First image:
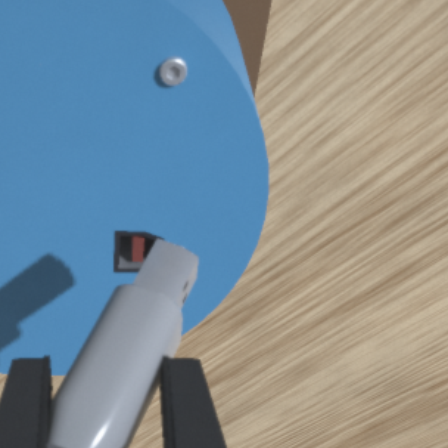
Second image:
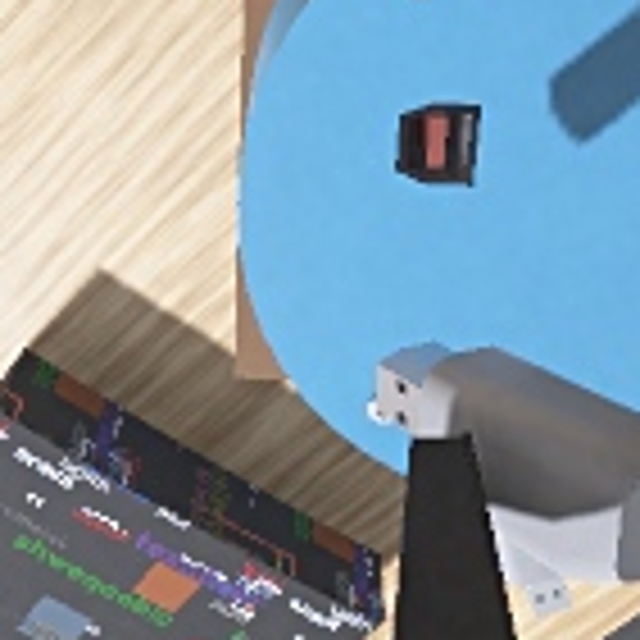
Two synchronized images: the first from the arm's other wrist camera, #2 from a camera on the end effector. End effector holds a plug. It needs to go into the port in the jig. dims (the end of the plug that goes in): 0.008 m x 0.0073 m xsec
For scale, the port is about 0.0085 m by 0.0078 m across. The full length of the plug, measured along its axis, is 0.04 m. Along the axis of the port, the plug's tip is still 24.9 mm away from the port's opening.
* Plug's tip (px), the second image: (404, 380)
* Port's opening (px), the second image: (437, 144)
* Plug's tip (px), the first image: (177, 259)
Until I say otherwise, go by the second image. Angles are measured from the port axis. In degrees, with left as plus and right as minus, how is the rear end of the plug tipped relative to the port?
-28°
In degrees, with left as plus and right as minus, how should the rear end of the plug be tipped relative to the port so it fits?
+28°
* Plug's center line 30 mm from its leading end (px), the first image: (100, 406)
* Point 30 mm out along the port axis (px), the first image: (143, 358)
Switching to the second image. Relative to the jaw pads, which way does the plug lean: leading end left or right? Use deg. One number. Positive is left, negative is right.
25
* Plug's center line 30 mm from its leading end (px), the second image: (577, 481)
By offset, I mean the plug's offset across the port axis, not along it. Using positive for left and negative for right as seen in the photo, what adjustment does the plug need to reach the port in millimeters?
-10.0 mm
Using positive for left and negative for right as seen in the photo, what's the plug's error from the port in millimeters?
+10.0 mm
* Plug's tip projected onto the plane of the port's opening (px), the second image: (388, 276)
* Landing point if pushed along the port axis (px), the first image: (169, 175)
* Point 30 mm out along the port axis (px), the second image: (473, 251)
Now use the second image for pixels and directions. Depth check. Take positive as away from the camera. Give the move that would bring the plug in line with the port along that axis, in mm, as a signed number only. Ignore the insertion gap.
-16.4
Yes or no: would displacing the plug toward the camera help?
Yes
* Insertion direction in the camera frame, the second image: [0.01, -0.31, 0.95]
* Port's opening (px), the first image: (138, 252)
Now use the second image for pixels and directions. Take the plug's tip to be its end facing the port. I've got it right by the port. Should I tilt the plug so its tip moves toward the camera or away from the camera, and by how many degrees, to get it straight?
Tip toward the camera, 6°
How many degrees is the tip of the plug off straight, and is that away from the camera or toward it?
6°, away from the camera
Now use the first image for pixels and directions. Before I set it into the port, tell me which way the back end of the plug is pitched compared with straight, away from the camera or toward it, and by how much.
Away from the camera by 10°
